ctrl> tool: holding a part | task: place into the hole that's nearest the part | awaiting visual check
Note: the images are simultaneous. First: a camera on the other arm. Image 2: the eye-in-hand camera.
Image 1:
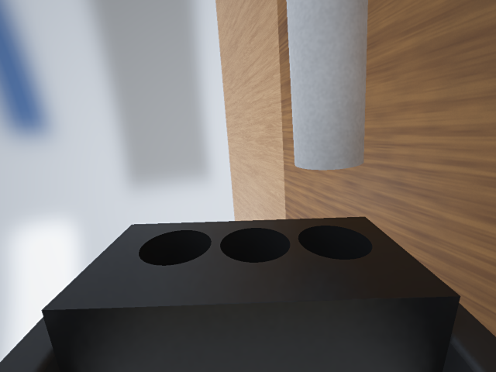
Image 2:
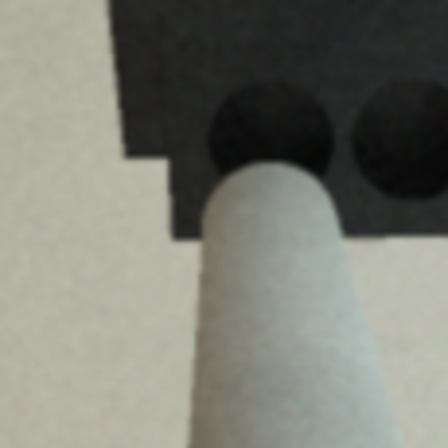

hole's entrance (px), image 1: (333, 240)
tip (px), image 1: (327, 162)
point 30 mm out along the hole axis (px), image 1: (343, 104)
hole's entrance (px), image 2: (271, 142)
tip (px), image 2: (269, 228)
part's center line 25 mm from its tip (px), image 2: (278, 303)
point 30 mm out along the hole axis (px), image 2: (261, 206)
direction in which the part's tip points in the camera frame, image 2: [-0.09, -0.27, 0.96]
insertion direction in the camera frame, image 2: [-0.02, -0.27, 0.96]
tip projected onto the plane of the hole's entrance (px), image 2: (274, 189)
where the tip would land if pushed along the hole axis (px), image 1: (324, 228)
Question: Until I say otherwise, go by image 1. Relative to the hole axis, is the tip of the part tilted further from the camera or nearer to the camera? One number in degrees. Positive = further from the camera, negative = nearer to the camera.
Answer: +1
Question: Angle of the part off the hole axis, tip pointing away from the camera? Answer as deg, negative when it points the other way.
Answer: +1
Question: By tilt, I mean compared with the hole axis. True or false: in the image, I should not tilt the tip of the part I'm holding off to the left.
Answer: False
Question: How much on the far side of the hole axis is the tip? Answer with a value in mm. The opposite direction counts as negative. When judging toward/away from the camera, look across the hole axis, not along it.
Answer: +6
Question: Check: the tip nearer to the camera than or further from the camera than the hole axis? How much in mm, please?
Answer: 6 mm further
